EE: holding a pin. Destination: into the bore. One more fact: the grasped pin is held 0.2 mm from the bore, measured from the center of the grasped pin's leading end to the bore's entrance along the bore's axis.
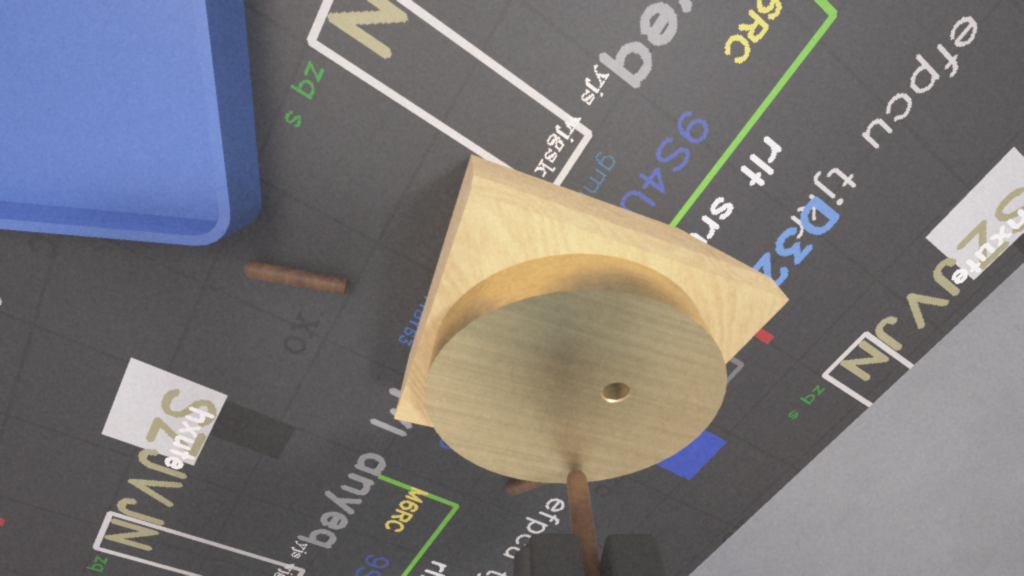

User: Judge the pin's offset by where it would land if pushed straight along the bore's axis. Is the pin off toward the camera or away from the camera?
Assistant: away from the camera

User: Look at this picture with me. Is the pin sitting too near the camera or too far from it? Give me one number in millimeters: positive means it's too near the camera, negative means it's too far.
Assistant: -27.7 mm

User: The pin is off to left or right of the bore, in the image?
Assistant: Left

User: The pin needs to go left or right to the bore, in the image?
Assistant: Right

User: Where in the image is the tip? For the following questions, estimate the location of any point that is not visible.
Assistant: (575, 471)

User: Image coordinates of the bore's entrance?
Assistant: (616, 392)

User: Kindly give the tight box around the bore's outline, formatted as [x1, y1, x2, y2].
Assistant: [602, 383, 629, 401]

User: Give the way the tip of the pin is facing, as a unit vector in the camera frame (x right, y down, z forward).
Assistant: [0.01, -0.60, 0.80]

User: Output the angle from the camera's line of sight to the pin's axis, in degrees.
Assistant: 61

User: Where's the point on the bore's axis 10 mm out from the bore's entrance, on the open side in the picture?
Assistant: (626, 435)
